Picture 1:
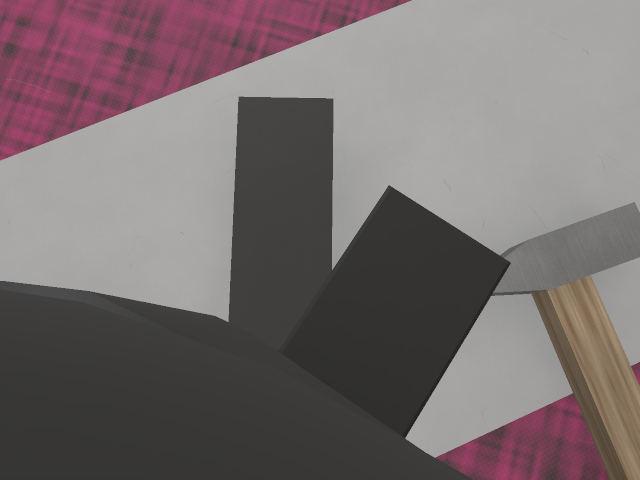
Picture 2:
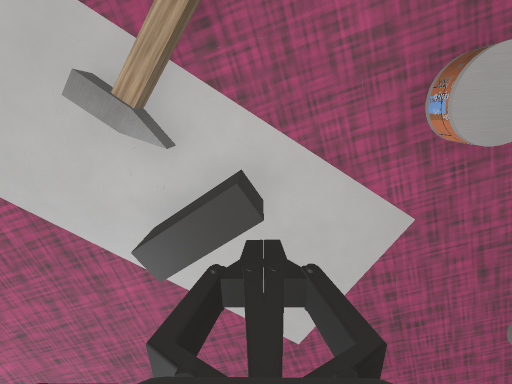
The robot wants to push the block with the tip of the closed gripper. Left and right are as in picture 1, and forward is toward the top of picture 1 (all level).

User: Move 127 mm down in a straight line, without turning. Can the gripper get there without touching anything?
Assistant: No.
